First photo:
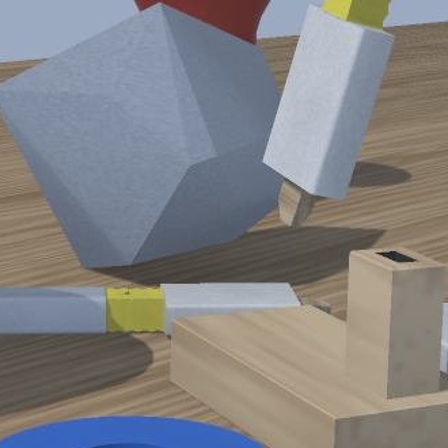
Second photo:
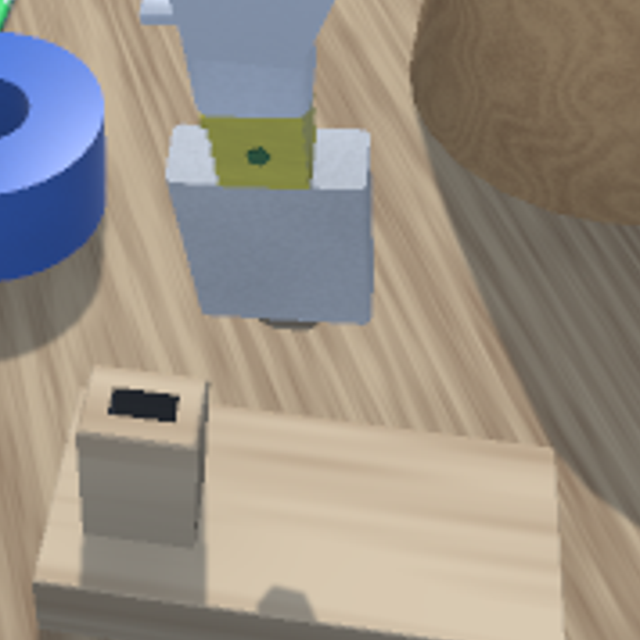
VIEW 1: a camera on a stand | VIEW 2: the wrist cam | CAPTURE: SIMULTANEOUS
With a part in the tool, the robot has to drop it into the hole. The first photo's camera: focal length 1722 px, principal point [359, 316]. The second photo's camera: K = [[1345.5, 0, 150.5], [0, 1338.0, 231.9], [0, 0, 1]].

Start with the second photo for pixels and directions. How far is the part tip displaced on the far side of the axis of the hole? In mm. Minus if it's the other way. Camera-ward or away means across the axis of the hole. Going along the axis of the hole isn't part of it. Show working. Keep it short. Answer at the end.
The second photo: tip at [291, 323], hole at [143, 404]
The first photo: tip at [289, 223], hole at [396, 256]
Let g be the gap along the axis, d the offset away from the second photo's camera, and s the offset to the right in the second photo
s ≈ 17.3 mm
In the second photo it looks 9.8 mm out along the axis: 0.58 g + 0.81 d - 0.07 s = 9.8
In the first photo it looks 5.0 mm out along the axis: 0.97 g - 0.13 d + 0.18 s = 5.0
Solving: g = 3.4 mm, d = 11.1 mm
=> +11.1
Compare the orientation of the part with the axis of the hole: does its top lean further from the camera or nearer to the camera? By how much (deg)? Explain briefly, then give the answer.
Tip at [291, 323]
30 mm back along its center line: [272, 194]
If it were straight, that would be at [313, 146]
The difference has a component of 43.4 px nearer to the camera
At about 6.59 px/mm, that's 43.4 / 6.59 = 6.6 mm
Its top leans asin(6.6 / 30) = 13° that way, so its tip points further from the camera
=> nearer, 13°
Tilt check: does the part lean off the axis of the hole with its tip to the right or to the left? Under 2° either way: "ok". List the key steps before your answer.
Tip at [291, 323]
30 mm back along its center line: [272, 194]
If it were straight, that would be at [313, 146]
The difference has a component of 39.0 px to the left
At about 9.55 px/mm, that's 39.0 / 9.55 = 4.1 mm
Its top leans asin(4.1 / 30) = 8° that way, so its tip points to the right
=> right
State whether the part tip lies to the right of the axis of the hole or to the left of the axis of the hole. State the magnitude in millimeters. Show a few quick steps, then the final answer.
Tip at [291, 323], hole at [143, 404]
Gap along the axis ≈ 3.4 mm
Pushed straight in, it lands at [289, 341]
Its miss has a component of 141.5 px to the right
Scale that way ≈ 8.2 px/mm
Offset = 141.5 / 8.2 = 17.3 mm
=> right, 17.3 mm
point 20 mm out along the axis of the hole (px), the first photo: [402, 141]
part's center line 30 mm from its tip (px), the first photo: [339, 60]
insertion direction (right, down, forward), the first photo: [-0.04, 0.97, 0.26]
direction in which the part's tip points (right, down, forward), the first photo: [-0.30, 0.93, 0.24]
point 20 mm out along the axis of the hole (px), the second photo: [143, 297]
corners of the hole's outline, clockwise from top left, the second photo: [113, 386], [180, 395], [175, 423], [107, 414]
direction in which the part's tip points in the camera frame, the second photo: [0.15, 0.51, 0.85]
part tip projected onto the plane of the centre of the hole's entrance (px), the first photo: [288, 242]
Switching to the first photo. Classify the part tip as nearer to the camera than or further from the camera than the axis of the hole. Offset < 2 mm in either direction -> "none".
further
